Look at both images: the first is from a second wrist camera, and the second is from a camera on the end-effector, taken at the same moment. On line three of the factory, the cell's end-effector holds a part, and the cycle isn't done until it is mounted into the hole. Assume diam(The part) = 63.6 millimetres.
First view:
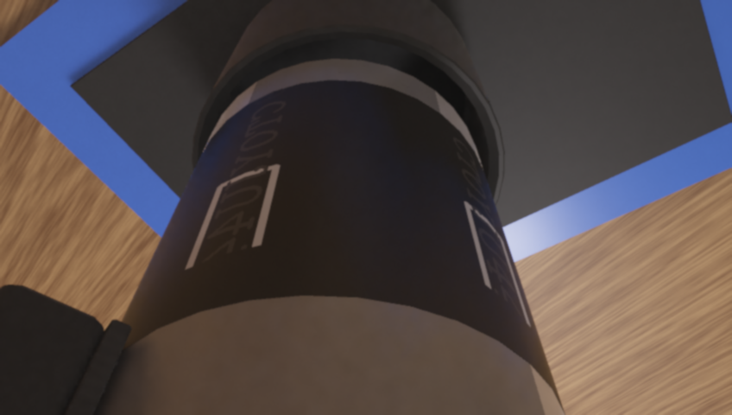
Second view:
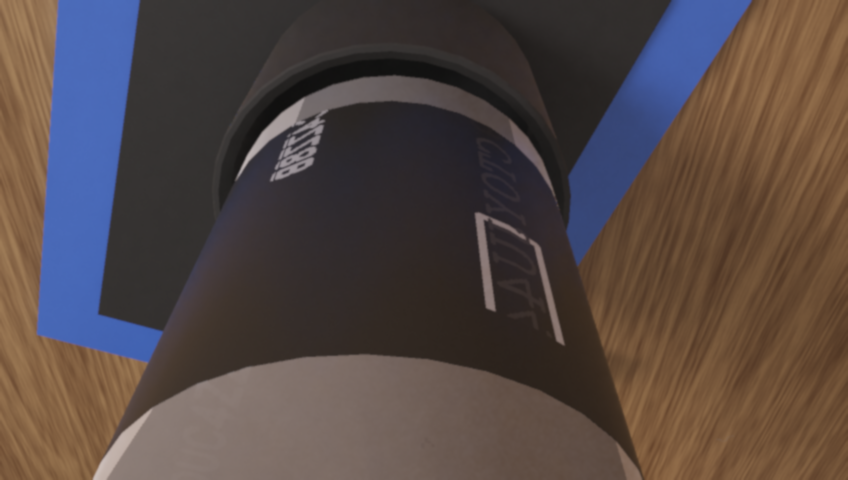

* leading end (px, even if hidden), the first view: [342, 187]
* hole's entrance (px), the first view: [348, 180]
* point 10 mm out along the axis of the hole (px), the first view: [347, 204]
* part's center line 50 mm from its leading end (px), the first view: [333, 355]
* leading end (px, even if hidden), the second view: [396, 222]
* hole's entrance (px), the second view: [392, 219]
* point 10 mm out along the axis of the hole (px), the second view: [390, 247]
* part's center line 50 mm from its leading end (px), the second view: [383, 418]
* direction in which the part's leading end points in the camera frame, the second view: [0.00, -0.57, 0.82]
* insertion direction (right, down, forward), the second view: [0.00, -0.57, 0.82]
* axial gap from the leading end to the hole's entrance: 3 mm
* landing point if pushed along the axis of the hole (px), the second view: [396, 215]
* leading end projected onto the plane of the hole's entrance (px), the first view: [343, 181]
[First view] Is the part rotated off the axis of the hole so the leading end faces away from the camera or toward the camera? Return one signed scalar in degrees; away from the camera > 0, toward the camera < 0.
0
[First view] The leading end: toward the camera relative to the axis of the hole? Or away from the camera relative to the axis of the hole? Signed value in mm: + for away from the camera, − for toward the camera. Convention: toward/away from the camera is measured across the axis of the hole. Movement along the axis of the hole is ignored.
0
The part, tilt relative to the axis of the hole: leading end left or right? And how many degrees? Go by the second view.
0 degrees
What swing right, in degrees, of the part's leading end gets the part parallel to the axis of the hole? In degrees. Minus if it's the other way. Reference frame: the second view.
0
